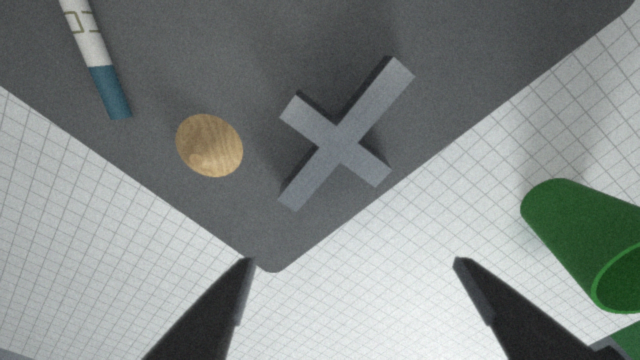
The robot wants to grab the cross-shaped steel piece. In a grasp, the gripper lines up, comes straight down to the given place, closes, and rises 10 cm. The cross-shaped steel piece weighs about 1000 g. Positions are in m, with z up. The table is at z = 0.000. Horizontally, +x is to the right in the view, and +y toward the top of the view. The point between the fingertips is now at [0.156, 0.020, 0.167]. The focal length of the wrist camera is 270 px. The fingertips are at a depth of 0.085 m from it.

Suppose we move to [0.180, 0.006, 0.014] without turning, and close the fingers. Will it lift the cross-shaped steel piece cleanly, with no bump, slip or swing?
No.

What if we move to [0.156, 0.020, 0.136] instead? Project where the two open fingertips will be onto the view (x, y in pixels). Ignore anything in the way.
[271, 208] and [421, 208]

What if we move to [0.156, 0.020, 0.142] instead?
[269, 215] and [425, 215]
